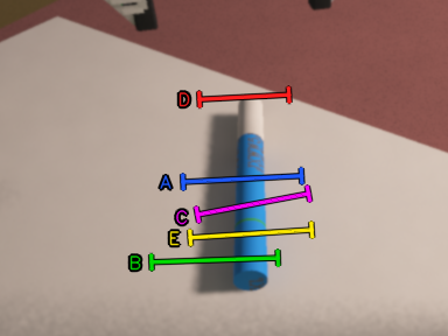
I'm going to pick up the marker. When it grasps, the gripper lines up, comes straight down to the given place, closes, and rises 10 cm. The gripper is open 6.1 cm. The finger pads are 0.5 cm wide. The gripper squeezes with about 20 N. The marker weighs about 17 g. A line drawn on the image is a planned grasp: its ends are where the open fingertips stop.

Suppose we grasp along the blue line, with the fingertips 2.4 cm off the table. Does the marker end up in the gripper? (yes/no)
no
